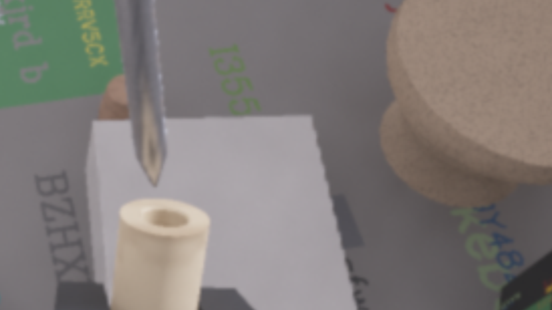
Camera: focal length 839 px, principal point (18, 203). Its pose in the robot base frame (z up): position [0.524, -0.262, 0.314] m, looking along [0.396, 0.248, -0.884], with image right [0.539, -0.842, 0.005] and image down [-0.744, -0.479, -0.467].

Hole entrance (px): (164, 216)
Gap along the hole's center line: 1.5 mm
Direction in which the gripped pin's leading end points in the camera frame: [0.19, 0.66, 0.72]
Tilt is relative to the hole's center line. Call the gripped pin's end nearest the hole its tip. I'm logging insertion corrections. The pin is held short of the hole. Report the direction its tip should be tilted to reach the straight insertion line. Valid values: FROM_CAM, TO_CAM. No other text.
TO_CAM
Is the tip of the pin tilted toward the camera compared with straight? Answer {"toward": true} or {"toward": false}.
{"toward": false}
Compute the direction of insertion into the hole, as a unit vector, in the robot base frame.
[-0.55, -0.30, -0.78]
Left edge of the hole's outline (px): (141, 213)
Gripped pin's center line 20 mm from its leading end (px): (142, 79)
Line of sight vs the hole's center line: 66°
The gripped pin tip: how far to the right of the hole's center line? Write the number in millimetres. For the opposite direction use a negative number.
-1.9
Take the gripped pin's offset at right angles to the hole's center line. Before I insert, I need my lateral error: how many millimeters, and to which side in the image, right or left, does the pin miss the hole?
1.9 mm, left
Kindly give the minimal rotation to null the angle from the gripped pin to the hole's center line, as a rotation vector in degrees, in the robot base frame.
[-3, 26, -8]
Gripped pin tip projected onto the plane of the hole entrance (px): (153, 195)
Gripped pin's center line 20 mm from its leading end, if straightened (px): (171, 49)
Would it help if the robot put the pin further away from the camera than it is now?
No
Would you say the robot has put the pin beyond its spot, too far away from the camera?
Yes
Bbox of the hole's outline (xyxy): [141, 207, 188, 226]
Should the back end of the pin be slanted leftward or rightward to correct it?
It should be slanted rightward.
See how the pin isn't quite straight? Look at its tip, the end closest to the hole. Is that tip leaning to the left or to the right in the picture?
Right
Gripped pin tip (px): (154, 185)
